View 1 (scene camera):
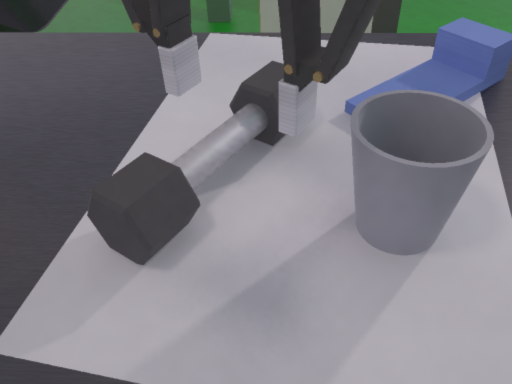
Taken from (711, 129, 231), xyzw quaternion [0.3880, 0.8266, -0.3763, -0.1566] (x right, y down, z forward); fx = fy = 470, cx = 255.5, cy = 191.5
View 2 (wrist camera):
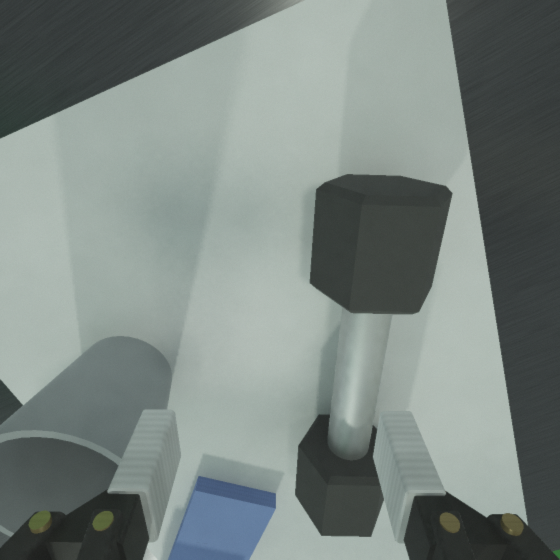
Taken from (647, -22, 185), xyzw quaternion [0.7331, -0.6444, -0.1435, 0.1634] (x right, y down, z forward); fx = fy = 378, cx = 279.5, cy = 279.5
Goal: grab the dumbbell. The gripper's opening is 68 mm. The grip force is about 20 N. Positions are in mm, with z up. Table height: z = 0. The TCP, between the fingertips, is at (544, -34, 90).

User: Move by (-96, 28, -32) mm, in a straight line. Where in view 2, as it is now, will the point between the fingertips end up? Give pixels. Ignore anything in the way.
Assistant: (201, 513)

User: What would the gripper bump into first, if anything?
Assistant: The cup

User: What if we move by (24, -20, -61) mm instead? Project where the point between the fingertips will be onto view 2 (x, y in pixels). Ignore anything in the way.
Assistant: (326, 296)

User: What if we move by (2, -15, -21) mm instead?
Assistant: (315, 390)
